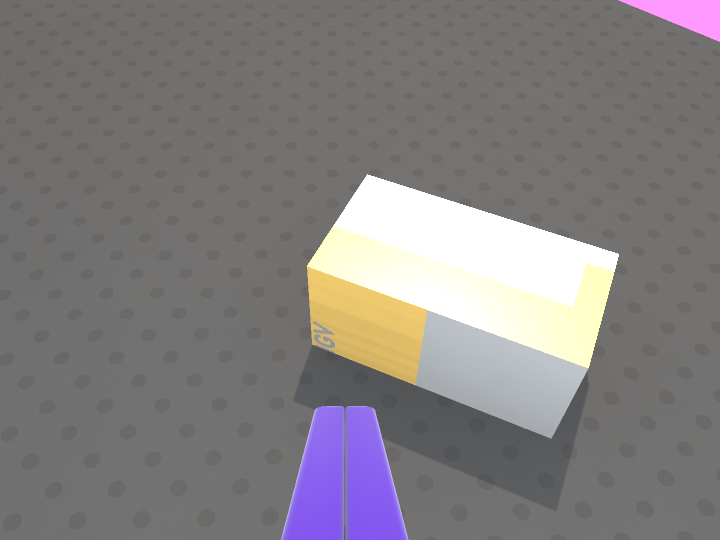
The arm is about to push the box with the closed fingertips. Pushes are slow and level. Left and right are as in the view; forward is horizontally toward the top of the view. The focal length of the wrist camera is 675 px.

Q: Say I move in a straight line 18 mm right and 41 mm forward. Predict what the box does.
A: It slides, and turns clockwise by about 25° (seen from above).

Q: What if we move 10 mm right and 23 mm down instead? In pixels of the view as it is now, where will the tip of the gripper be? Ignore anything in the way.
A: (392, 465)

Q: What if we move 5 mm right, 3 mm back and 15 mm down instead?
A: (370, 465)
